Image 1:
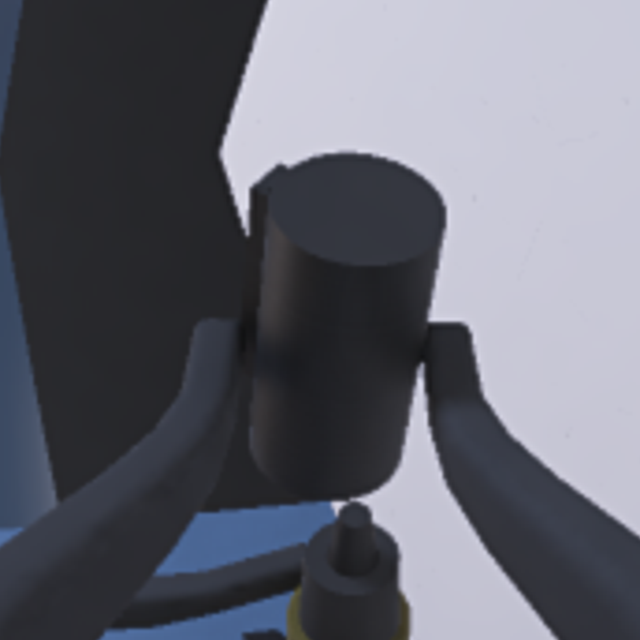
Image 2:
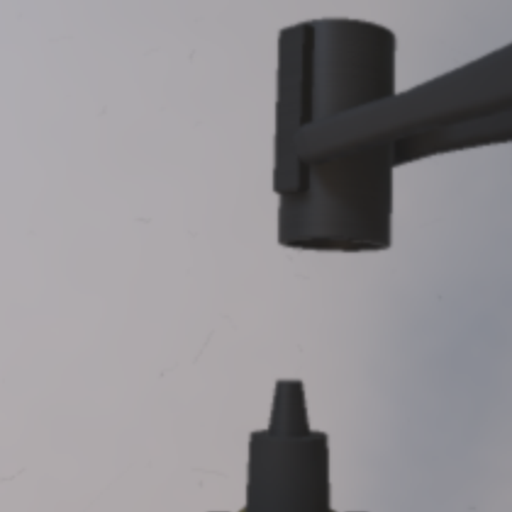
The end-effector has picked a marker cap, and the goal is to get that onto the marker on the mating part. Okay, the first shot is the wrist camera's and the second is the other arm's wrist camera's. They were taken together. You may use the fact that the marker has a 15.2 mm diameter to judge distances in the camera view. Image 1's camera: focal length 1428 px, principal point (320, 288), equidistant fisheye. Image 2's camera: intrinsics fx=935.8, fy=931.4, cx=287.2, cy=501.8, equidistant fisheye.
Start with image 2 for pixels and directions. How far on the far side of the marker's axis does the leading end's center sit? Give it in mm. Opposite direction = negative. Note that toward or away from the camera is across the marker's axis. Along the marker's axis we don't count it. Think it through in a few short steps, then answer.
Image 2: leading end at (334, 245), marker at (289, 380)
Image 1: leading end at (326, 443), marker at (355, 514)
Let g be the gap along the axis, d the offset away from image 2's camera, and s the offset to the right in image 2
s ≈ 7.2 mm
In image 2 it looks 22.7 mm out along the axis: 1.0 g + 0.1 d = 22.7
In image 1 it looks -4.0 mm across the axis (right is positive): 0.97 d + 0.26 s = -4.0
Solving: g = 23.3 mm, d = -6.1 mm
=> -6.1
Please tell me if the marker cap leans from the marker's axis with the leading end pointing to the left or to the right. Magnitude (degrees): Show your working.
Leading end at (334, 245)
30 mm back along its center line: (339, 73)
If it were straight, that would be at (335, 70)
The difference has a component of 3.6 px to the right
At about 6.02 px/mm, that's 3.6 / 6.02 = 0.6 mm
Its tail end leans asin(0.6 / 30) = 1° that way, so its leading end points to the left
=> left, 1°
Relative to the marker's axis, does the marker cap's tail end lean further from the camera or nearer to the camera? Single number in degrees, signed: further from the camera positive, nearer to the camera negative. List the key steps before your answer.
Leading end at (334, 245)
30 mm back along its center line: (339, 73)
If it were straight, that would be at (335, 70)
The difference has a component of 2.7 px further from the camera
At about 1.36 px/mm, that's 2.7 / 1.36 = 2.0 mm
Its tail end leans asin(2.0 / 30) = 4° that way, so its leading end points nearer to the camera
=> 4
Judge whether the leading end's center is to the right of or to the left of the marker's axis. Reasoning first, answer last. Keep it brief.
Leading end at (334, 245), marker at (289, 380)
Gap along the axis ≈ 23.4 mm
Pushed straight on, it lands at (331, 384)
Its miss has a component of 42.4 px to the right
Scale that way ≈ 5.89 px/mm
Offset = 42.4 / 5.89 = 7.2 mm
=> right
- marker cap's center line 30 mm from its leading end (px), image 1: (351, 255)
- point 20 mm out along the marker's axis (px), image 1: (360, 413)
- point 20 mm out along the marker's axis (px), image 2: (290, 265)
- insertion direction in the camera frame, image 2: [-0.01, 0.97, 0.23]
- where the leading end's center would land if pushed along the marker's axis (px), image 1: (322, 561)
